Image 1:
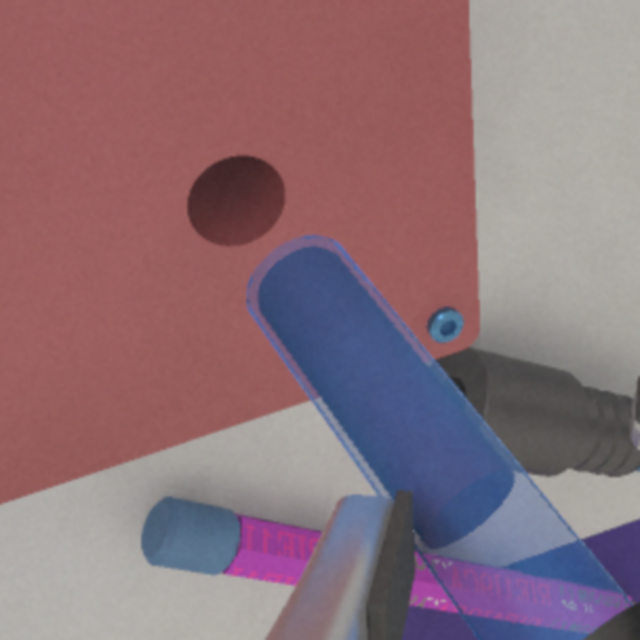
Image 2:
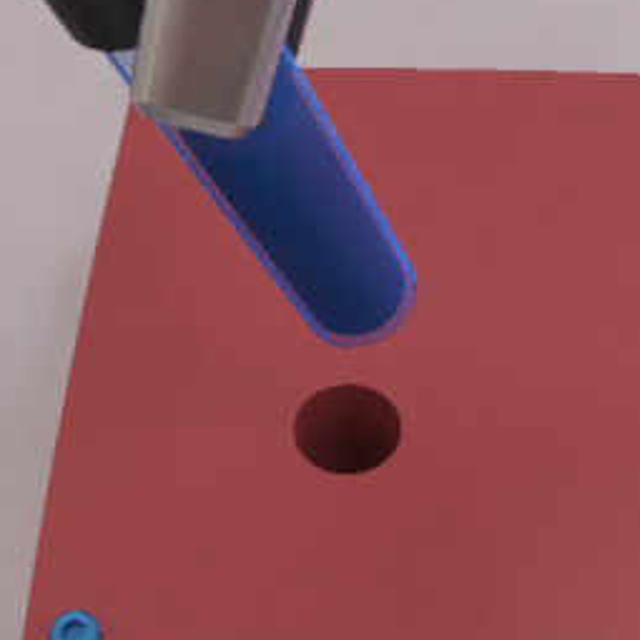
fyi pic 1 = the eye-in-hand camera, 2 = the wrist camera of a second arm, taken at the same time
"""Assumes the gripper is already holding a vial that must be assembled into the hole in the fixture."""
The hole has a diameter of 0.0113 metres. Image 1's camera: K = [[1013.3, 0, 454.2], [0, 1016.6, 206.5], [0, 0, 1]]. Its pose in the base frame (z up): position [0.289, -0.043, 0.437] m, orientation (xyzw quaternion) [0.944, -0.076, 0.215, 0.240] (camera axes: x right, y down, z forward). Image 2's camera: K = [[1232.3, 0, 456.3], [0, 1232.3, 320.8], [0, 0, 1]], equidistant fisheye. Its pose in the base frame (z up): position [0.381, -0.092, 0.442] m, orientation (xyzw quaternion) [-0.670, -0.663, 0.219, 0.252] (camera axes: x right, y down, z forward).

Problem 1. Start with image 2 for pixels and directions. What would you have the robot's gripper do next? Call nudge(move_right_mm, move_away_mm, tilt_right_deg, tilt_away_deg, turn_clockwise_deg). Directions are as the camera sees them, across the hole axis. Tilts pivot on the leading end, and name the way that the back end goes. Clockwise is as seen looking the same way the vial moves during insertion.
nudge(-2.0, 0.0, 18, 9, 0)

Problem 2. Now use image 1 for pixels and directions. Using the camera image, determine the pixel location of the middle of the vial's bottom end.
(292, 274)

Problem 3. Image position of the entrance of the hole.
(237, 201)

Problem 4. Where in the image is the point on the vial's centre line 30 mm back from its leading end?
(476, 518)

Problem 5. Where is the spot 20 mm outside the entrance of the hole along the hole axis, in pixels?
(293, 287)

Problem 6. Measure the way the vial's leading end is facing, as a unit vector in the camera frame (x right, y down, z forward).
[-0.58, -0.61, 0.54]

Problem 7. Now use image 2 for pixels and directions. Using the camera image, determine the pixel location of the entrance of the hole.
(347, 428)

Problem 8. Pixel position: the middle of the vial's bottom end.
(362, 299)

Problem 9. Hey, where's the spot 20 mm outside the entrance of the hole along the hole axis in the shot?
(340, 305)

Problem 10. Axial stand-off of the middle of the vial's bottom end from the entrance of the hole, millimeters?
20.7 mm

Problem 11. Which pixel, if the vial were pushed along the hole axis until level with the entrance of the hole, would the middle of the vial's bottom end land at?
(366, 427)

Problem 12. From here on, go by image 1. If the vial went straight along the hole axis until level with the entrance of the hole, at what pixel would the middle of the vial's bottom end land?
(234, 186)
